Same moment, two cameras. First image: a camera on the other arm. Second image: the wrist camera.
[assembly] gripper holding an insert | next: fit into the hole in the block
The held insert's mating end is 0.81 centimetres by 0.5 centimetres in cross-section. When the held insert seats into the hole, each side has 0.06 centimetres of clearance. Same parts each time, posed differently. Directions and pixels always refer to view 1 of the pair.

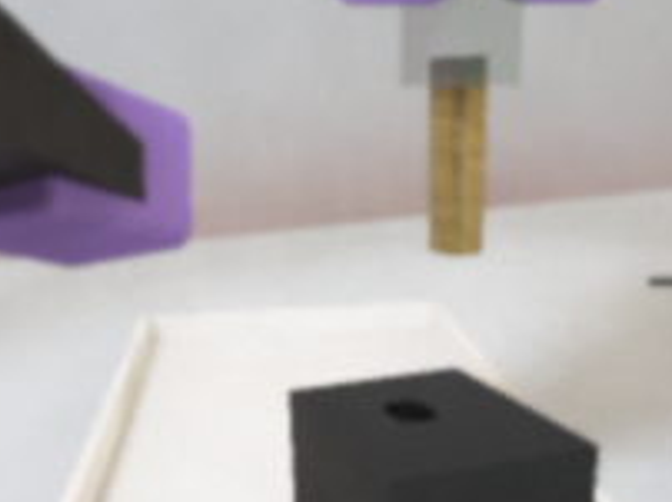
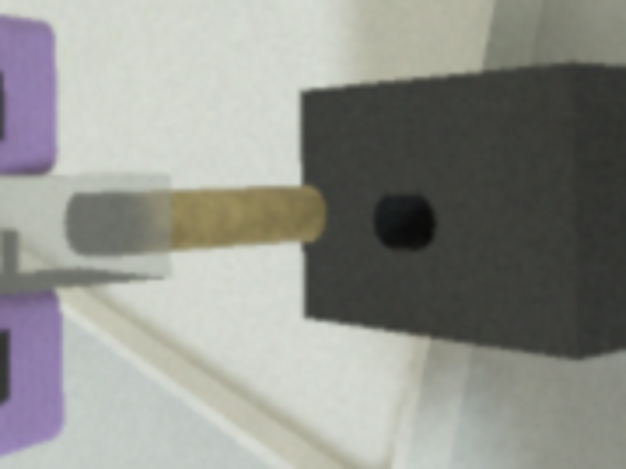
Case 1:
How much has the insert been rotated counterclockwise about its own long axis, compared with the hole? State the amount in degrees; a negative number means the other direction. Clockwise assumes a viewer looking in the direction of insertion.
0
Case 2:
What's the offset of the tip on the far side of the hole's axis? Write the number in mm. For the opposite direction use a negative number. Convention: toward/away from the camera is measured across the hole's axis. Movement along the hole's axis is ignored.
-6
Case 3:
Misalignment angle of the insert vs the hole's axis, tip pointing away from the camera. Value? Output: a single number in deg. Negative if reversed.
0
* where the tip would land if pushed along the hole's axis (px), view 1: [451, 427]
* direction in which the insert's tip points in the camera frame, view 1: [0.03, 0.93, 0.37]

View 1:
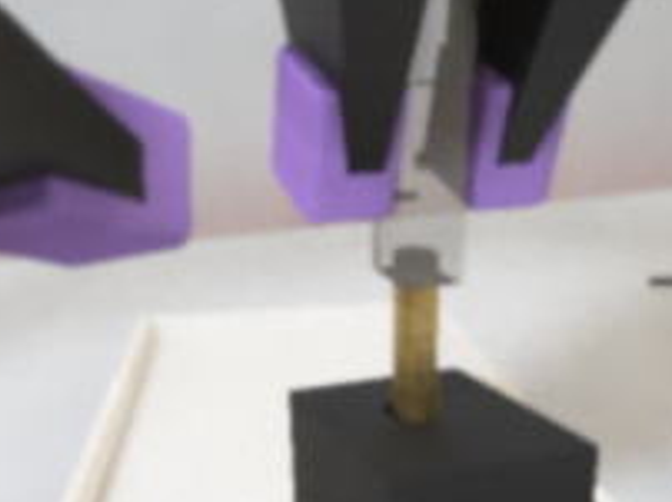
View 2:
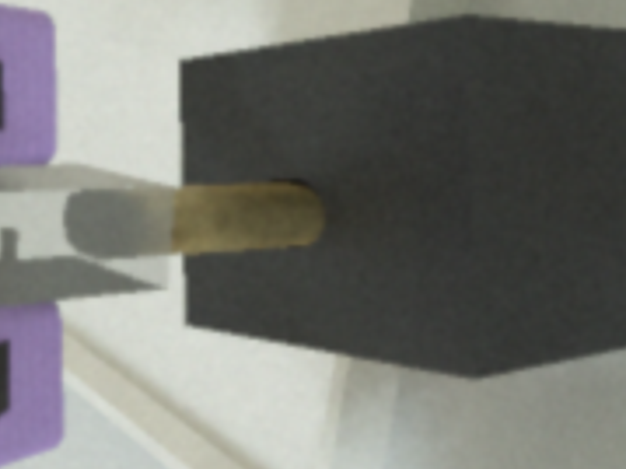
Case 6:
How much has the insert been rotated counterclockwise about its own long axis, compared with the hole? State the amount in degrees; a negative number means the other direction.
-8
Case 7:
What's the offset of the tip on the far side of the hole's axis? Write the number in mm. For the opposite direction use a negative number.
-1
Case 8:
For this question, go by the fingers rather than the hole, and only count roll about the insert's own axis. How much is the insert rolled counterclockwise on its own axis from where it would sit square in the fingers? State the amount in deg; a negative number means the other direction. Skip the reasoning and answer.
-8
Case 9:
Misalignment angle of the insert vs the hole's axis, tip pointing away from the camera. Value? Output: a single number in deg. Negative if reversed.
0
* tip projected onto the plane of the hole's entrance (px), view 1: [414, 414]
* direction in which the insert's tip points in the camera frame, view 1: [0.03, 0.92, 0.38]

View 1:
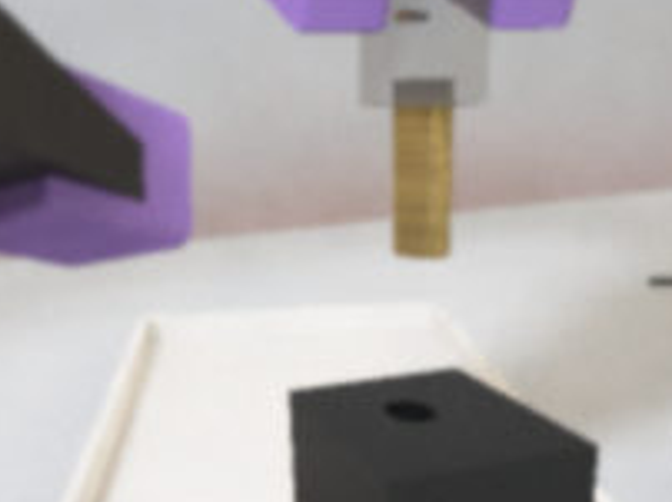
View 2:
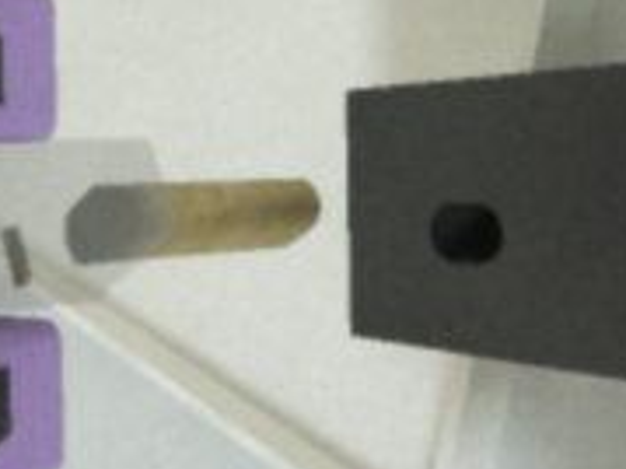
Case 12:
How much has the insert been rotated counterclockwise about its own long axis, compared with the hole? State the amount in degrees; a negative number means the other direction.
28
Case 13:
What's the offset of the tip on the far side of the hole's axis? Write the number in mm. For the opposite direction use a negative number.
4
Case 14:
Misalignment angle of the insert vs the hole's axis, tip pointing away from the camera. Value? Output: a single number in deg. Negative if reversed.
0
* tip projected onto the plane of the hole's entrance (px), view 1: [420, 403]
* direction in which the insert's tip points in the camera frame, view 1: [0.03, 0.92, 0.38]

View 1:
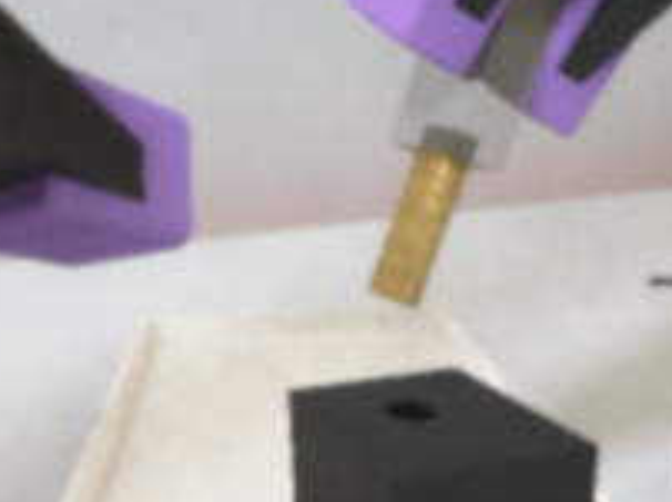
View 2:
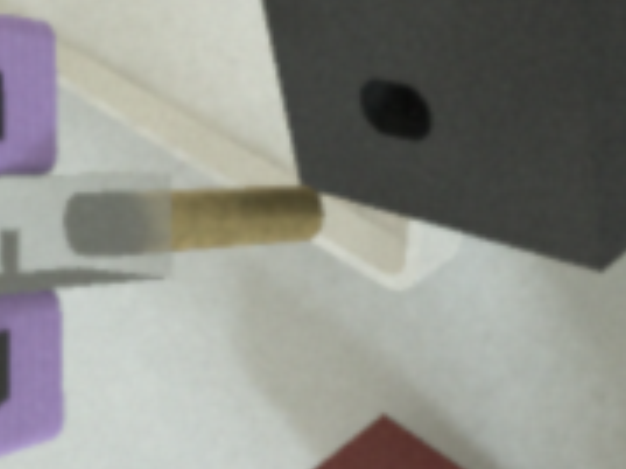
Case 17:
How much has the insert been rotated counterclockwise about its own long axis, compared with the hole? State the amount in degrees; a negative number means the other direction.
11
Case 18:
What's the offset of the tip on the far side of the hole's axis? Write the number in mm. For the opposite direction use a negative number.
-2
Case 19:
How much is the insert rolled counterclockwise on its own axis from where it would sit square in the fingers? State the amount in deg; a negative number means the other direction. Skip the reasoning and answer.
0
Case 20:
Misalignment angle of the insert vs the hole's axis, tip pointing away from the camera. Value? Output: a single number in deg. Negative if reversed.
-12
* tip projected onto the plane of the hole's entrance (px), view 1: [391, 417]
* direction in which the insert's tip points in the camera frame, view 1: [-0.33, 0.92, 0.19]

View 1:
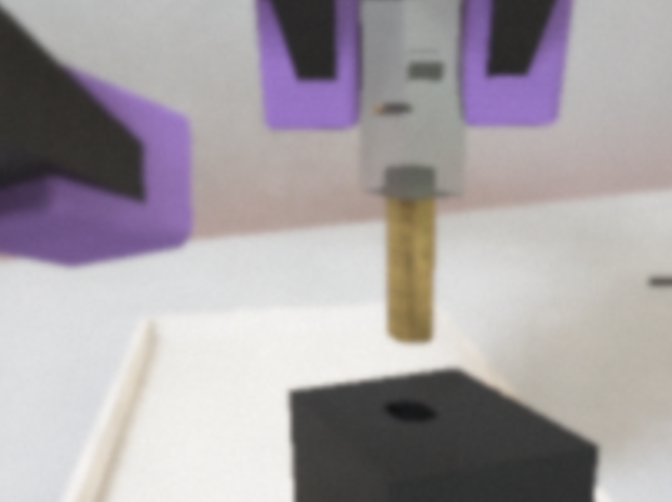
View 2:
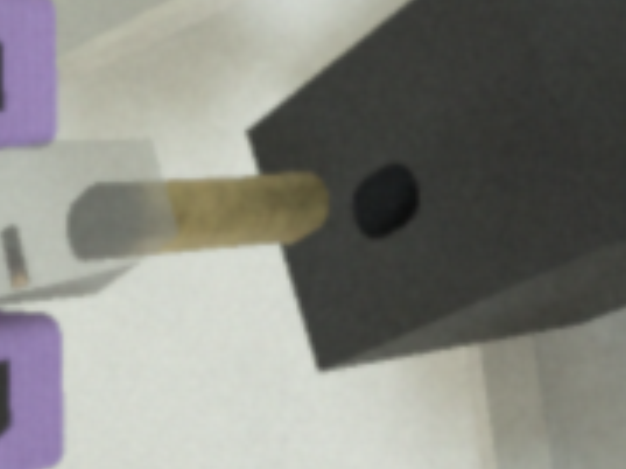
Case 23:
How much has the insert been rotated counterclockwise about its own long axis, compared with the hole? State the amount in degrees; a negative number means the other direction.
0
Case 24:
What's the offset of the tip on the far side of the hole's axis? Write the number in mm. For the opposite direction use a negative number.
0
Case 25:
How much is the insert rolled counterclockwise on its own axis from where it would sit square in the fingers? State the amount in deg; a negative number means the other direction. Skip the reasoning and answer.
23
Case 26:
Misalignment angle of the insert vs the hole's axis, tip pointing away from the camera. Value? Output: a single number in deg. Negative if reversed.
0
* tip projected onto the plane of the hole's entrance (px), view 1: [409, 411]
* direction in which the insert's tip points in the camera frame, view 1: [0.03, 0.93, 0.37]
